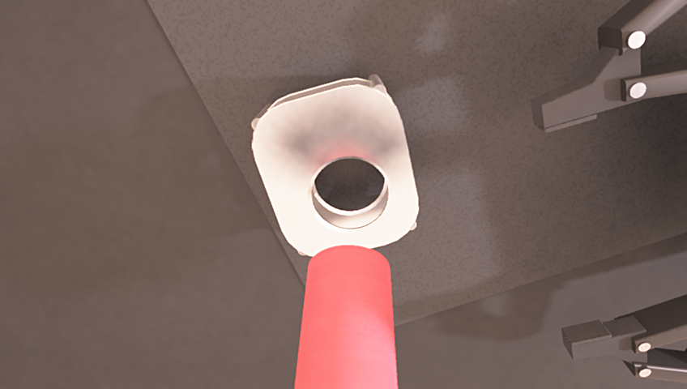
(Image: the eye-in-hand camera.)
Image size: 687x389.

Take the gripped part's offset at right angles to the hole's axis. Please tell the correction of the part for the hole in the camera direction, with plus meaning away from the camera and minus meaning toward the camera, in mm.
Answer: -7 mm
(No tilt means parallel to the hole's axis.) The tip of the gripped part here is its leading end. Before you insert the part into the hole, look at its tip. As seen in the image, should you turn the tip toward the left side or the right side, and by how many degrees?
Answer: The left side, 2 degrees
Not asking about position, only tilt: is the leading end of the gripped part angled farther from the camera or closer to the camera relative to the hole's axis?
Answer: Closer
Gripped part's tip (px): [348, 270]
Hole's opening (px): [350, 196]
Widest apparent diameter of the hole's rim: 78 px
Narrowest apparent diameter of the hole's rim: 71 px
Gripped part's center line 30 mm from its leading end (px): [346, 369]
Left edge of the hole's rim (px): [311, 197]
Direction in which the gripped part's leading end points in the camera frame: [0.03, -0.69, 0.72]
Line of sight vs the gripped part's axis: 54°
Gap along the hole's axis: 41 mm
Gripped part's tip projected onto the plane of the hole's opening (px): [347, 211]
